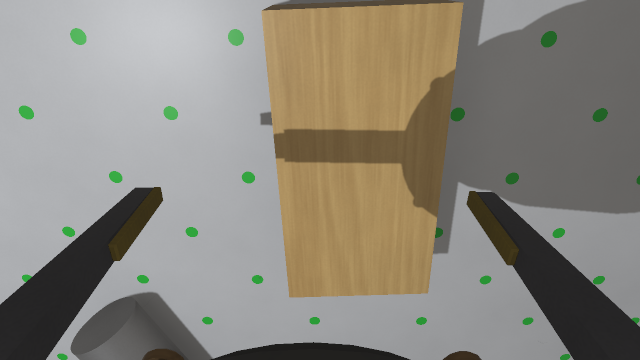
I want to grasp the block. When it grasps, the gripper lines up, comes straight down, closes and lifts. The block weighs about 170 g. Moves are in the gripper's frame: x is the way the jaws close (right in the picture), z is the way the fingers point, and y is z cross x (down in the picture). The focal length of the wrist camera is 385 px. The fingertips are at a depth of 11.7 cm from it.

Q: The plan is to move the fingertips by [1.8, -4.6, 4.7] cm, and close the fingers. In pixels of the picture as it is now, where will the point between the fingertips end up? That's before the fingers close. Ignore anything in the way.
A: [368, 21]

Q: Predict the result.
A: It's held firmly, and lifts cleanly.

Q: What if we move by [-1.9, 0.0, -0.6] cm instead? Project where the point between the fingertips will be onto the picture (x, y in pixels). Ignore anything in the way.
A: [251, 205]
